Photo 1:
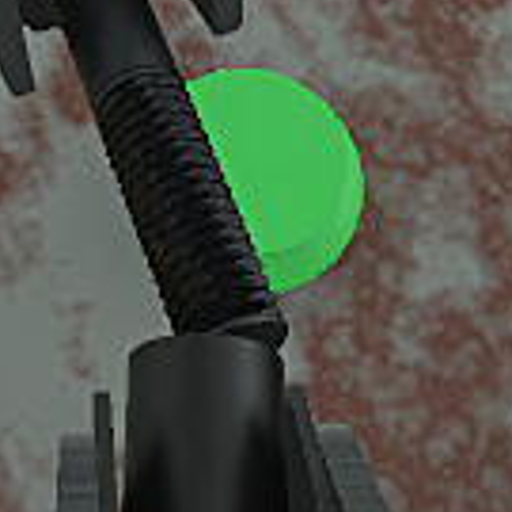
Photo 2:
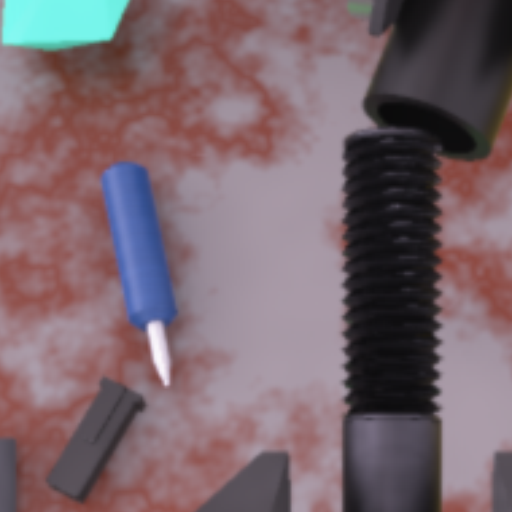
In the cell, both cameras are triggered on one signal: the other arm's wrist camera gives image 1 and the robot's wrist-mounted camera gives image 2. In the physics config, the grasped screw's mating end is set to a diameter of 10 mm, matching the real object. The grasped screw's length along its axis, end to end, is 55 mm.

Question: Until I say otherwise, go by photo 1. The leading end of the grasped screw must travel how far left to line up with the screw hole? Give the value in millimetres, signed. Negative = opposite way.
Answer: +2.9

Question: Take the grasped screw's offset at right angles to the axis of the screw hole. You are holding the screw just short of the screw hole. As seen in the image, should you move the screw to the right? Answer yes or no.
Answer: No

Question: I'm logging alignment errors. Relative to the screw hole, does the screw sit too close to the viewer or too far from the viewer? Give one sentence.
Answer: It sits too far from the viewer.

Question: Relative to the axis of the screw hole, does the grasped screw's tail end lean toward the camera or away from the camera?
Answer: Away

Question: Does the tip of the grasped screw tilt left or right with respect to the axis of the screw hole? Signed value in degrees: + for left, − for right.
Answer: -21
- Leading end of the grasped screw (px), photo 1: (239, 350)
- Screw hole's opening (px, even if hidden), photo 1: (205, 363)
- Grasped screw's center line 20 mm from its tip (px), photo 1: (163, 160)
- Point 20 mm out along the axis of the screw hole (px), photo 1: (206, 151)
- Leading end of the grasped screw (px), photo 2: (392, 139)
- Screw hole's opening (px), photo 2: (426, 128)
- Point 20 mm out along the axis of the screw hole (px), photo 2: (352, 316)
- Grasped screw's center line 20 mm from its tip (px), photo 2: (392, 342)
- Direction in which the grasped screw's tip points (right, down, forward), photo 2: [0.00, -1.00, 0.08]
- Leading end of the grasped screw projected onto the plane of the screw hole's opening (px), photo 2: (398, 123)
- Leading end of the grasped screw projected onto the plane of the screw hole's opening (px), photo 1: (239, 371)

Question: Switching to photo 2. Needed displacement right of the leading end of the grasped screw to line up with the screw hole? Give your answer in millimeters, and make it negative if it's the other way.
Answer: +2.7
